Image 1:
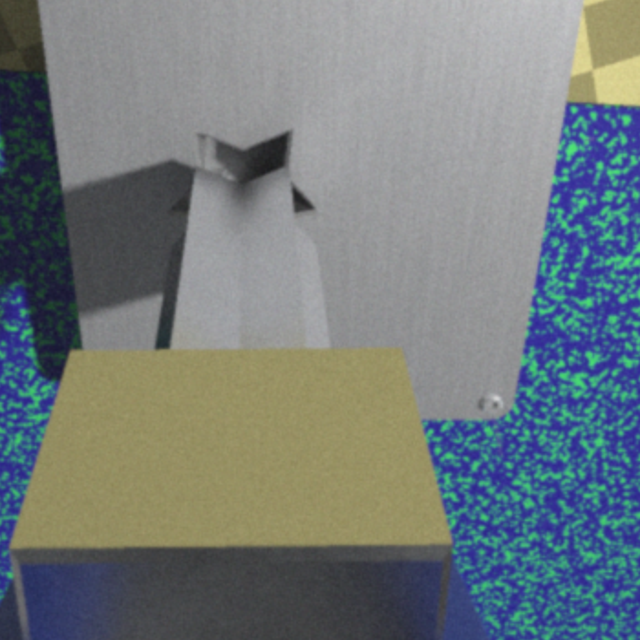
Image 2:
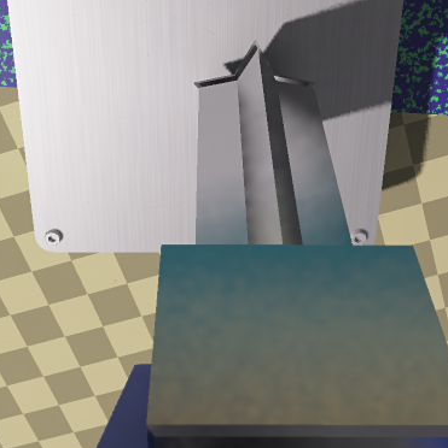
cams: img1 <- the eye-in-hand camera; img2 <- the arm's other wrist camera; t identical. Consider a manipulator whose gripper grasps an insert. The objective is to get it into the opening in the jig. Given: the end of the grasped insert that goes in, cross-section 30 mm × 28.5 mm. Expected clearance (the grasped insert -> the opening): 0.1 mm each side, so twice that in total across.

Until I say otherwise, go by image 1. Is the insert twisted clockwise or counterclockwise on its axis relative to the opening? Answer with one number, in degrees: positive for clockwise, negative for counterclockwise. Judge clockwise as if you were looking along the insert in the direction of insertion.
0

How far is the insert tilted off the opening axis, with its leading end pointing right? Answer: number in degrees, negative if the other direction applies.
0

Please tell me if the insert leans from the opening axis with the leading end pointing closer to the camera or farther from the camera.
Farther

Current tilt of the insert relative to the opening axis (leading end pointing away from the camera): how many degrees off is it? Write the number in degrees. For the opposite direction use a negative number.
6

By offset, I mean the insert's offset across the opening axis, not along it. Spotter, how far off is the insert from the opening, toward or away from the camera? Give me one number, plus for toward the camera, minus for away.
-2.8 mm

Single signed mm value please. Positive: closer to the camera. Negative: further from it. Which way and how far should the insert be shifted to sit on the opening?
2.8
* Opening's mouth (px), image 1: (243, 190)
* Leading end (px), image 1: (243, 223)
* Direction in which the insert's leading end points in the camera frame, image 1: [0.00, -0.47, 0.88]
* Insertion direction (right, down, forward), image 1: [0.00, -0.56, 0.83]
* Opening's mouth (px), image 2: (253, 101)
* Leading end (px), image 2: (255, 103)
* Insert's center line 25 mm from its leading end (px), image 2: (260, 152)
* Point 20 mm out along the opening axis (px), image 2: (257, 129)
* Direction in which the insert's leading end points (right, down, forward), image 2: [0.00, -0.56, 0.83]
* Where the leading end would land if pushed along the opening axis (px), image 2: (253, 91)
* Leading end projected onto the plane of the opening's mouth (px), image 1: (243, 202)

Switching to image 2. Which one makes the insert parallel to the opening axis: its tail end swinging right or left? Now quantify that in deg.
1 degree right
